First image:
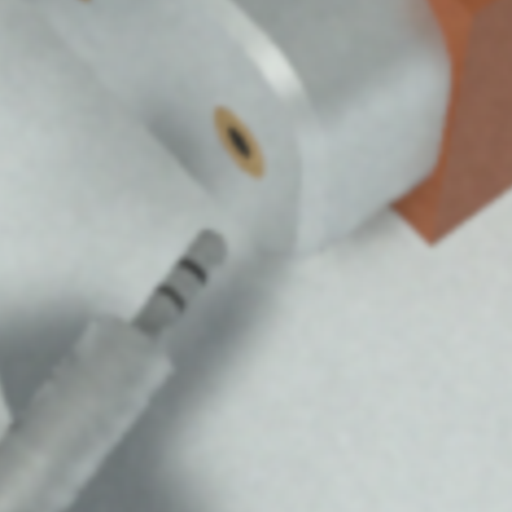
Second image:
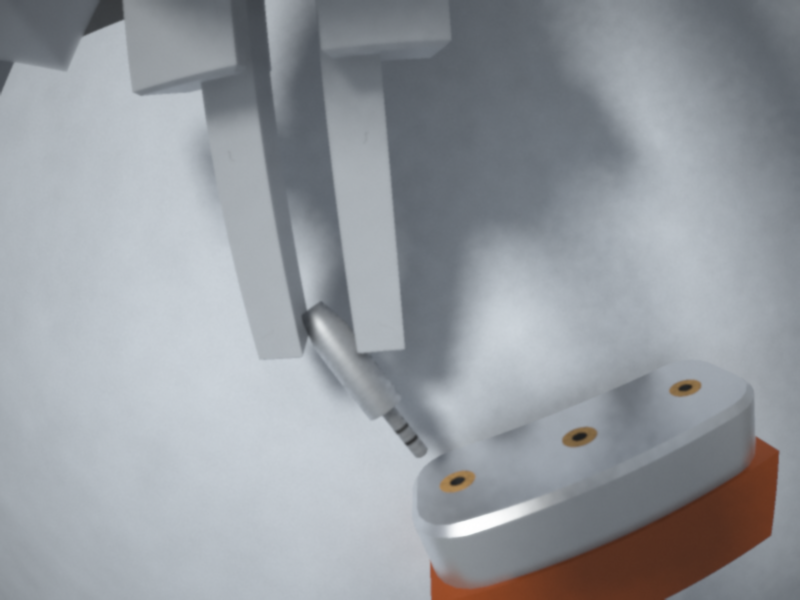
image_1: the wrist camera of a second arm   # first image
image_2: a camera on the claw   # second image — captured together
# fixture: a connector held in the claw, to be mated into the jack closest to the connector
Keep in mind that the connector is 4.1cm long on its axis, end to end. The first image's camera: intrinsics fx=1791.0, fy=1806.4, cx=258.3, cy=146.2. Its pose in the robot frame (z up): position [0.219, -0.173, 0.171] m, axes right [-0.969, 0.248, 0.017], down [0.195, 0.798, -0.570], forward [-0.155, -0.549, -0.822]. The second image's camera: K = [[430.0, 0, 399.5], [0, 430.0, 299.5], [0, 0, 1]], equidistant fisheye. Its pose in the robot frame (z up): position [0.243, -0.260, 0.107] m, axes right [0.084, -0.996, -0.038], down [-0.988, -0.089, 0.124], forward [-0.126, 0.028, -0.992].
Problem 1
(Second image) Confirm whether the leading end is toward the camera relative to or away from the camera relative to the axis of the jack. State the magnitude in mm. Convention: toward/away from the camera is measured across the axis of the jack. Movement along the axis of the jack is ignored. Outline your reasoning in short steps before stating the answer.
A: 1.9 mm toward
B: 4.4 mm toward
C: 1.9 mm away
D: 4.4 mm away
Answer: The second image: leading end at x=422, y=454, jack at x=457, y=481
The first image: leading end at x=216, y=238, jack at x=239, y=142
Let g be the gap along the axis, d the offset away from the second image's camera, and s the offset to the right in the second image
s ≈ -5.1 mm
In the second image it looks 8.6 mm out along the axis: 0.86 g + 0.52 d + 0.02 s = 8.6
In the first image it looks 6.7 mm across the axis (down is positive): 0.58 d - 0.81 s = 6.7
Solving: g = 7.4 mm, d = 4.4 mm
Answer: D

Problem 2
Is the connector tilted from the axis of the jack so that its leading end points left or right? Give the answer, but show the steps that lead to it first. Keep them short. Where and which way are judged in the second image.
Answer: Leading end at x=422, y=454
30 mm back along its center line: x=341, y=350
If it were straight, that would be at x=375, y=333
The difference has a component of 38.9 px left
At about 4.65 px/mm, that's 38.9 / 4.65 = 8.4 mm
Its back end leans asin(8.4 / 30) = 16° that way, so its leading end points right
Answer: right

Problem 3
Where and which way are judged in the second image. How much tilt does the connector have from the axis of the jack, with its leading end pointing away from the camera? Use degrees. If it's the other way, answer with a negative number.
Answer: -5
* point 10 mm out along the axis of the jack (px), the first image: x=161, y=194
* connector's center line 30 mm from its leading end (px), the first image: x=32, y=475
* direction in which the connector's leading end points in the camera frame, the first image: [0.56, -0.70, 0.44]
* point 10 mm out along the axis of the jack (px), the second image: x=443, y=444
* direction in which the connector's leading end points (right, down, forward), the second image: [0.60, 0.80, 0.03]
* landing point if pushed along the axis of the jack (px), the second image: x=433, y=480
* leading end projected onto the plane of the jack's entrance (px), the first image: x=273, y=199

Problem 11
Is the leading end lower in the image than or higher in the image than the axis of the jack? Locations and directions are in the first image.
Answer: lower
